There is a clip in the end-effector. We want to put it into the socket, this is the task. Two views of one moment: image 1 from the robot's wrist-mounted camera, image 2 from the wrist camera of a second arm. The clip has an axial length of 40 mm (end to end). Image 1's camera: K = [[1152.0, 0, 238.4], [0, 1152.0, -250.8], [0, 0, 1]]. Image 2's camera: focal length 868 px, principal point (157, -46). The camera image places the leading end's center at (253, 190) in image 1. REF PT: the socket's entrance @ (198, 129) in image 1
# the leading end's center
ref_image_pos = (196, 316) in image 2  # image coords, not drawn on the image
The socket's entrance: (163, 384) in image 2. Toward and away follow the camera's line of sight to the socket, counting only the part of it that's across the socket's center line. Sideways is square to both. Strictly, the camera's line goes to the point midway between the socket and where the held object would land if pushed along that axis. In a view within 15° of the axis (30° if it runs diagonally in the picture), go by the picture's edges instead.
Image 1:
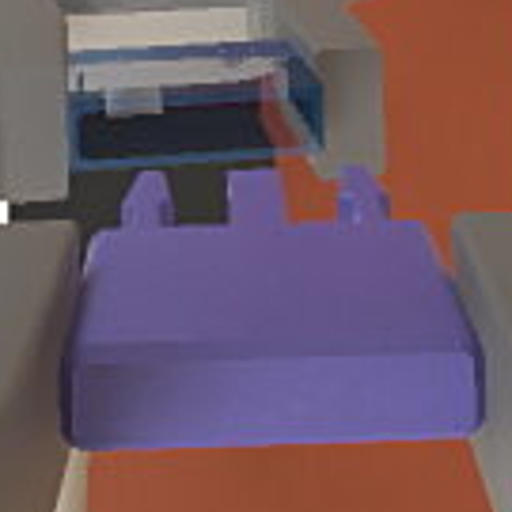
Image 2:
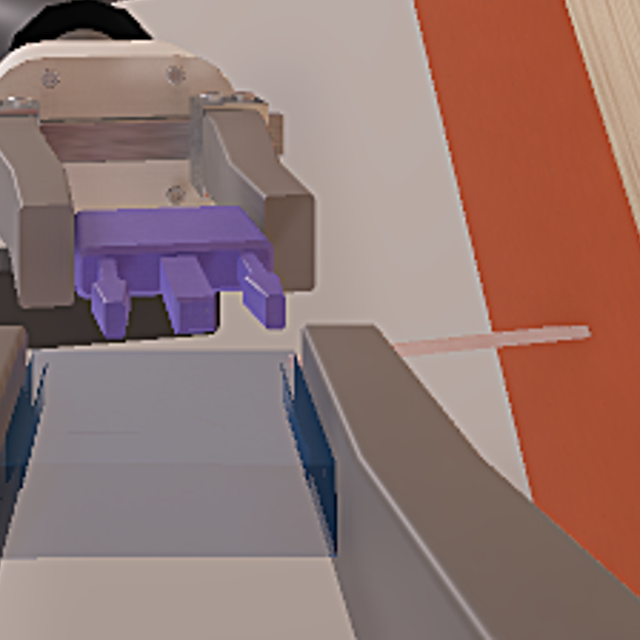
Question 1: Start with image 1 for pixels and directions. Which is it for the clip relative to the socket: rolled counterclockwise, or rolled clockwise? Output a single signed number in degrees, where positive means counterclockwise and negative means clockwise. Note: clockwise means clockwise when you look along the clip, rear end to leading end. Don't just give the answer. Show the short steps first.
Across its leading end, its midline runs from (139, 193) to (367, 186)
Matched to the socket, that would run from (139, 193) to (367, 186)
So it's rolled about 0°
Answer: 0
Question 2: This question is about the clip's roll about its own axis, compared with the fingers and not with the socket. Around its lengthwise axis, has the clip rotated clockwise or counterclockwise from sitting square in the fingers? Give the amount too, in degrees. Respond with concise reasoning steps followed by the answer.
Across its leading end, its midline runs from (139, 193) to (367, 186)
Square in the fingers, that would run from (139, 193) to (367, 186)
So it's rolled about 0°
Answer: 0°
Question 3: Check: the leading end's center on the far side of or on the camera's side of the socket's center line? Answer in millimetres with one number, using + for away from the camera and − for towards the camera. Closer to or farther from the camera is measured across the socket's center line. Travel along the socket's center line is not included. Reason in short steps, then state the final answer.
Leading end at (253, 190), socket at (198, 129)
Gap along the axis ≈ 13.3 mm
Pushed straight in, it lands at (236, 148)
Its miss has a component of 33.3 px away from the camera
Scale that way ≈ 8.37 px/mm
Offset = 33.3 / 8.37 = 4.0 mm
Answer: 4.0
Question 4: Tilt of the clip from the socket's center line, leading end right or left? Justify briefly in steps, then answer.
Leading end at (253, 190)
30 mm back along its center line: (267, 328)
If it were straight, that would be at (310, 326)
The difference has a component of 41.2 px left
At about 12.52 px/mm, that's 41.2 / 12.52 = 3.3 mm
Its rear end leans asin(3.3 / 30) = 6° that way, so its leading end points right
Answer: Right
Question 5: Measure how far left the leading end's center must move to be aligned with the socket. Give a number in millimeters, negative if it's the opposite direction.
3.3
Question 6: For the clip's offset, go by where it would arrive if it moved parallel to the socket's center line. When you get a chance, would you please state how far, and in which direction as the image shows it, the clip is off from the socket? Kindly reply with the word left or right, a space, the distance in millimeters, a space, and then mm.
right 3.3 mm
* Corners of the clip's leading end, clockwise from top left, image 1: (139, 171), (366, 164), (367, 208), (140, 215)
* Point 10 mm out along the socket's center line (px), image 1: (207, 157)
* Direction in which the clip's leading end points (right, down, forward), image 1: [-0.02, 0.01, 1.00]
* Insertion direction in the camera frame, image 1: [-0.14, 0.01, 0.99]
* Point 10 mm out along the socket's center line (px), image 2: (162, 347)
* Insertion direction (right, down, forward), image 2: [0.00, -0.02, -1.00]
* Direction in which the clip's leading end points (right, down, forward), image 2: [0.12, -0.02, -0.99]
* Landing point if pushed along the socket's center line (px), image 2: (201, 361)
